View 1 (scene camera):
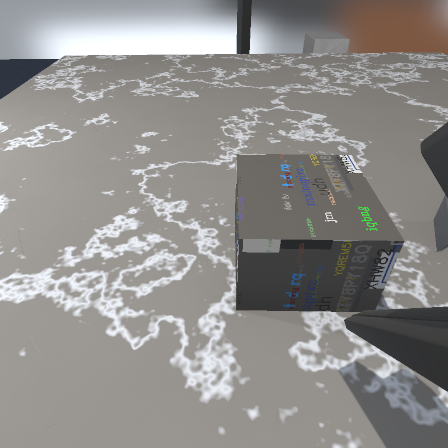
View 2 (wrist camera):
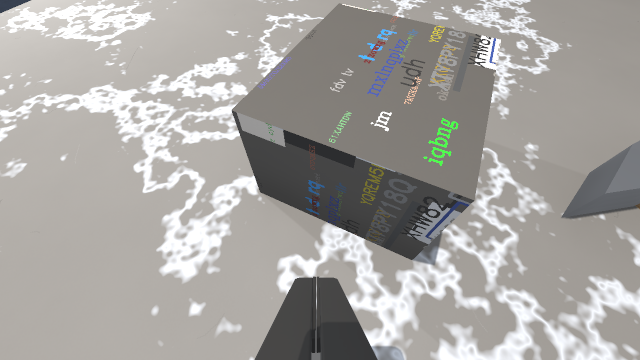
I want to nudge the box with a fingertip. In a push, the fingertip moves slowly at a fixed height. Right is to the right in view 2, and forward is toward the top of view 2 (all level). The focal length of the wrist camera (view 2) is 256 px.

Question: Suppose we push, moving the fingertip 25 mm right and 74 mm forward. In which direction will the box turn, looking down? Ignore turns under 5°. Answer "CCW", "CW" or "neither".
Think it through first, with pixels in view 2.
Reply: The push goes from (316, 282) to (368, 123).
In view 2, it goes mostly up.
The center of mass is at (372, 121). Projected to the push's height, it's at (377, 101).
The push's line passes through the center of mass.
Pushing up, through the center of mass, slides it with almost no turn.
Answer: neither

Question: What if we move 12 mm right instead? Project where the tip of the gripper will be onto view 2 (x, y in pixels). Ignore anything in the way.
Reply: (351, 282)

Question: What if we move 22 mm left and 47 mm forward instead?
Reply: (266, 167)

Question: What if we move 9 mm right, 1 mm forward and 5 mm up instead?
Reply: (344, 274)

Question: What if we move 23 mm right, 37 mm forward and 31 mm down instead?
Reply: (360, 220)

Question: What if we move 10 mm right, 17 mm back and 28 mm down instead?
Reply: (340, 346)

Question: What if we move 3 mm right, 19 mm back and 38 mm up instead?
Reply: (332, 349)
